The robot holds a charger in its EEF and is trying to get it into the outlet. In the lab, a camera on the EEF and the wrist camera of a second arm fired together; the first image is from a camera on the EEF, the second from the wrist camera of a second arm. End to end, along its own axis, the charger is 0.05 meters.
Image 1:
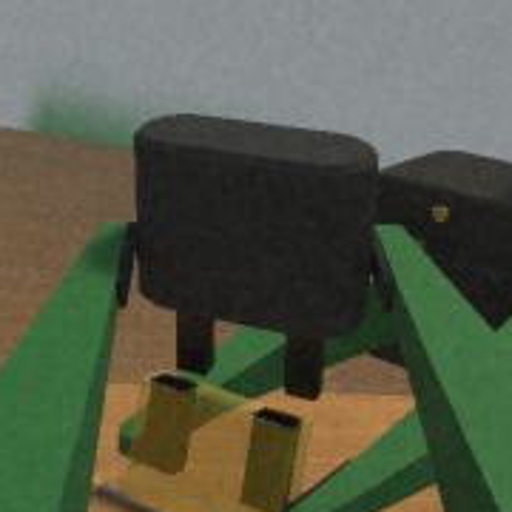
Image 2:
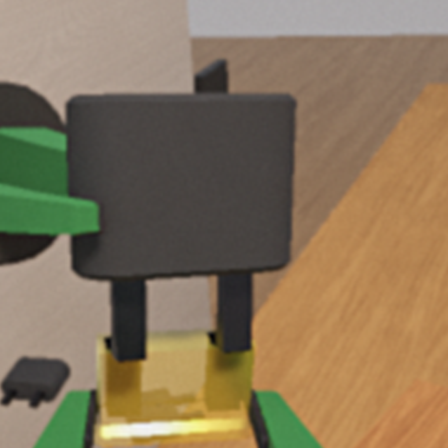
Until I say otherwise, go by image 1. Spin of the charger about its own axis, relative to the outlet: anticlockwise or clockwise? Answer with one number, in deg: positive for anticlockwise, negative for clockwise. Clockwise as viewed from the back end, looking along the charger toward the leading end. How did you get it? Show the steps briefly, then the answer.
Across its leading end, its midline runs from [180, 366] to [319, 398]
Matched to the outlet, that would run from [185, 361] to [315, 403]
So it's rolled about 8° anticlockwise
Answer: 8
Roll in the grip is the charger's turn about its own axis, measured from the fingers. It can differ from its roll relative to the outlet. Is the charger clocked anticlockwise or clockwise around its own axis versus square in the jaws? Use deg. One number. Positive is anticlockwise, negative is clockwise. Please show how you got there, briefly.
Across its leading end, its midline runs from [180, 366] to [319, 398]
Square in the fingers, that would run from [174, 381] to [322, 382]
So it's rolled about 22° clockwise
Answer: -22
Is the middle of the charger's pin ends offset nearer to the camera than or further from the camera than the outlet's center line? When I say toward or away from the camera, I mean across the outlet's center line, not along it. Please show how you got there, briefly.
Image 1: leading end at [248, 381], outlet at [225, 399]
Image 2: leading end at [182, 355], outlet at [175, 340]
Let g be the gap along the axis, d the offset away from image 1's camera, and s the offset to the right in image 1
s ≈ 3.8 mm
In image 1 it looks 4.0 mm out along the axis: 0.94 g + 0.34 d = 4.0
In image 2 it looks -3.0 mm out along the axis: 0.87 g - 0.4 d - 0.29 s = -3.0
Solving: g = 1.4 mm, d = 7.8 mm
Answer: Further
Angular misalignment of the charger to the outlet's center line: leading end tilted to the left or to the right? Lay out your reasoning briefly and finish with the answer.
Leading end at [248, 381]
30 mm back along its center line: [251, 240]
If it were straight, that would be at [272, 229]
The difference has a component of 19.5 px to the left
At about 5.46 px/mm, that's 19.5 / 5.46 = 3.6 mm
Its back end leans asin(3.6 / 30) = 7° that way, so its leading end points to the right
Answer: Right
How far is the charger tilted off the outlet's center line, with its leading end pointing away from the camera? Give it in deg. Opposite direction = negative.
14
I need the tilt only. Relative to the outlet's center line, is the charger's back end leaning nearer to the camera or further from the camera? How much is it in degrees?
Nearer, 14 degrees
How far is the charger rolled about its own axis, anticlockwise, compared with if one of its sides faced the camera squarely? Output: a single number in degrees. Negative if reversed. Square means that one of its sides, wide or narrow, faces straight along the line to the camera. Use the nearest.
-20
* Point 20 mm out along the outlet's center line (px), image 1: [241, 295]
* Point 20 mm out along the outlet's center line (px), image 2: [180, 252]
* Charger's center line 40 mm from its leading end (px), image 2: [182, 148]
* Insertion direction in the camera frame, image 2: [-0.02, 0.84, 0.54]
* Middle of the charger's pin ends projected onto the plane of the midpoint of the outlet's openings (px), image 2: [182, 361]
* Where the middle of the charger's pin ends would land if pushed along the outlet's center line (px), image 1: [246, 388]
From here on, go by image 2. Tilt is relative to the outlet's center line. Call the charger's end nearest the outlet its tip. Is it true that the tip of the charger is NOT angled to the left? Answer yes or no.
yes
